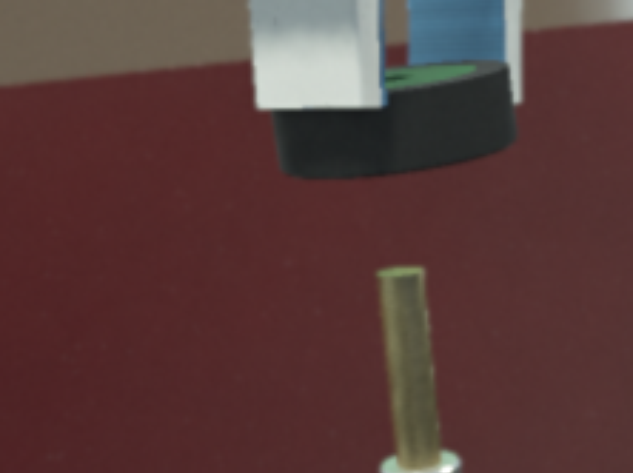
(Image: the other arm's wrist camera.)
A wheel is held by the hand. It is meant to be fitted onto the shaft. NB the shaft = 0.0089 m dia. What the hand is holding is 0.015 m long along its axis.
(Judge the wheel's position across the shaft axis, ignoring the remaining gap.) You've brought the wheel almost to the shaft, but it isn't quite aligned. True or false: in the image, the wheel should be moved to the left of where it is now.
True

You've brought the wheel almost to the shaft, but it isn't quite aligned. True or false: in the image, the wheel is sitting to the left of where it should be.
False

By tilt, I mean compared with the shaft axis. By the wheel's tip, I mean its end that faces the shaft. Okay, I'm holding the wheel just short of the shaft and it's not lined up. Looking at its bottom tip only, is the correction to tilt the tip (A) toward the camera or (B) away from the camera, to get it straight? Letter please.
A

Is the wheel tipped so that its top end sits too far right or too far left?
left

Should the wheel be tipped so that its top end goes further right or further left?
right
